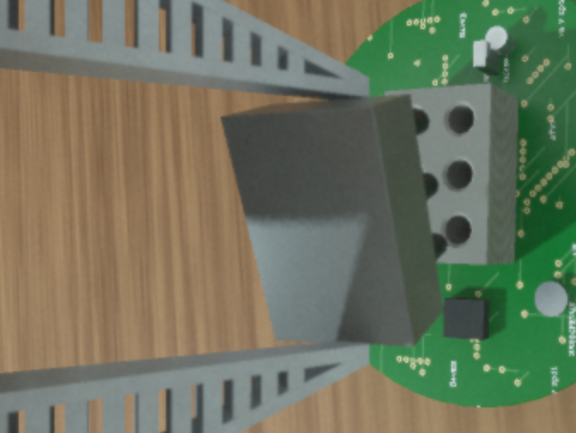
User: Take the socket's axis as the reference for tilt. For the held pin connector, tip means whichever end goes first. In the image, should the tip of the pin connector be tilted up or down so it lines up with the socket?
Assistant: down

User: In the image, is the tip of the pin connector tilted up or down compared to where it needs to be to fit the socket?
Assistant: up

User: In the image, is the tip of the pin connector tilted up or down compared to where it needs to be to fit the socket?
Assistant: up

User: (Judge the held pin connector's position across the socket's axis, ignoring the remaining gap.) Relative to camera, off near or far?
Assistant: Near

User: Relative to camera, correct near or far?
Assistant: Far

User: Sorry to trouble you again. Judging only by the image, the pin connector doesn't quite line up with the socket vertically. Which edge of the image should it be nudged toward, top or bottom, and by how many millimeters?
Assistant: Top, 4 mm

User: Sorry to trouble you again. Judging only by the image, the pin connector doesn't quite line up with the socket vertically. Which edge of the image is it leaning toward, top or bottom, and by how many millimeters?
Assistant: Bottom, 4 mm

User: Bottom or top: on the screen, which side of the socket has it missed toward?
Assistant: bottom

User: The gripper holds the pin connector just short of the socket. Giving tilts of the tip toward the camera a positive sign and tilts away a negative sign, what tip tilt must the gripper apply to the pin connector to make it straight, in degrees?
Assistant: +10°

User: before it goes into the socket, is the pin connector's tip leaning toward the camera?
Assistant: no
